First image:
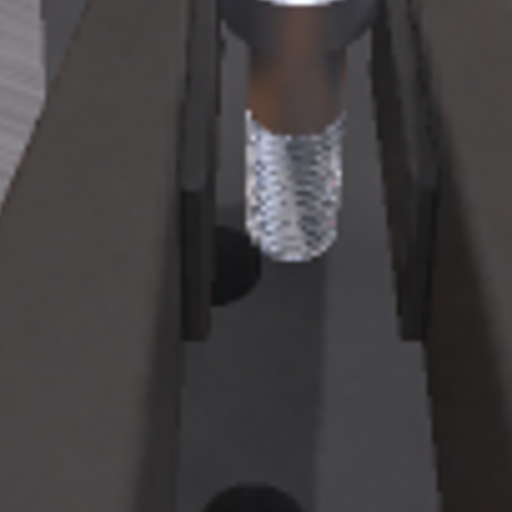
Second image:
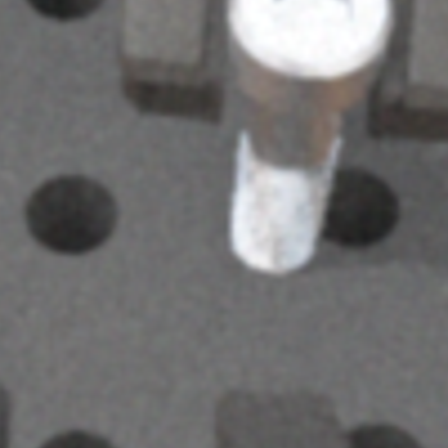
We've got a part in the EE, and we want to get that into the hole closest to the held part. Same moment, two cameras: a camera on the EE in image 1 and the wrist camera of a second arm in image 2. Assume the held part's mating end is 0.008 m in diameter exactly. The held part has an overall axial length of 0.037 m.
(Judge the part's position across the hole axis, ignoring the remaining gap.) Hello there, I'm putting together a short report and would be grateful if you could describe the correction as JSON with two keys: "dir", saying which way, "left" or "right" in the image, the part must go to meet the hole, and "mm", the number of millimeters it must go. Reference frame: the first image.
{"dir": "left", "mm": 7.0}
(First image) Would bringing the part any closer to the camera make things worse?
No
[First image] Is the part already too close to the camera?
No
